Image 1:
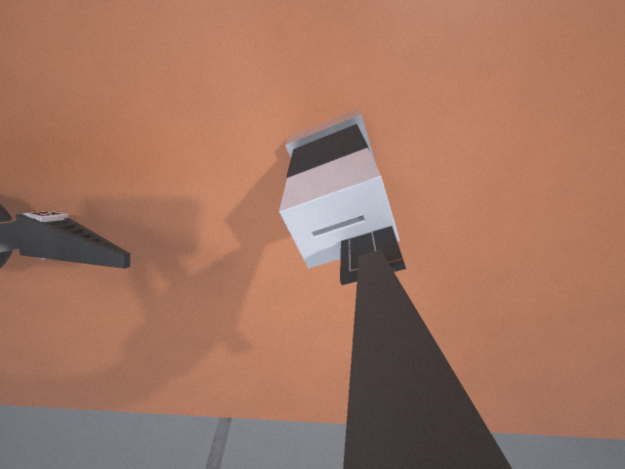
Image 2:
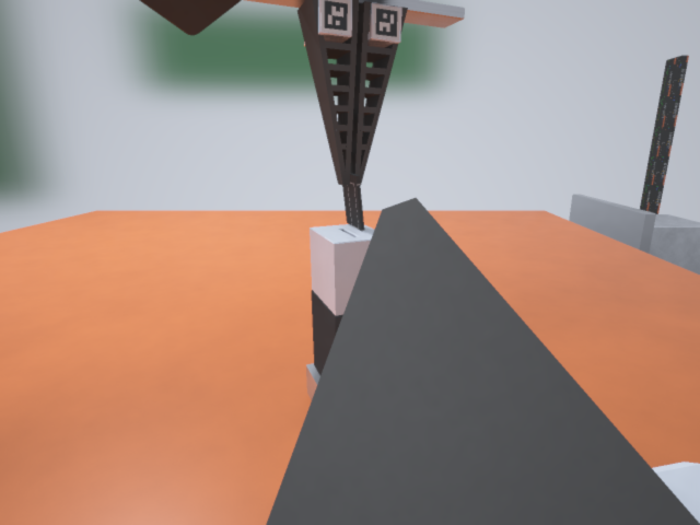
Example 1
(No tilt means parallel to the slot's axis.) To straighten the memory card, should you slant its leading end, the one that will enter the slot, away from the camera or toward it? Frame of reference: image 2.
toward
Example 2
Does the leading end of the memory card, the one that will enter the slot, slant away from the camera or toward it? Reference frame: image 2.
away
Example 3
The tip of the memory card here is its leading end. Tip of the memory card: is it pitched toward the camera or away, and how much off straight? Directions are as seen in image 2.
Away, 4°
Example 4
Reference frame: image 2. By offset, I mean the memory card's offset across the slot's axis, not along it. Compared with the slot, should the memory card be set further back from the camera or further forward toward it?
Further forward
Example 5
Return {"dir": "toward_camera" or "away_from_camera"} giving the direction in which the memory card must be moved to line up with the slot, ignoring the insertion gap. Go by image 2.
{"dir": "toward_camera"}
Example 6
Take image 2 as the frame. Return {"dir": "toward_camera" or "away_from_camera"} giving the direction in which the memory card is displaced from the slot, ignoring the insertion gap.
{"dir": "away_from_camera"}
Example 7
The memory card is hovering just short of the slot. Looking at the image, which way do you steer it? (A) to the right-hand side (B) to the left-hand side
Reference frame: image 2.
B
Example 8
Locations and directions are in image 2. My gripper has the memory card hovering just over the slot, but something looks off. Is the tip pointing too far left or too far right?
Too far right.
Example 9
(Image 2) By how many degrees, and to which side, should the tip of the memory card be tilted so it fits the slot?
5° to the left
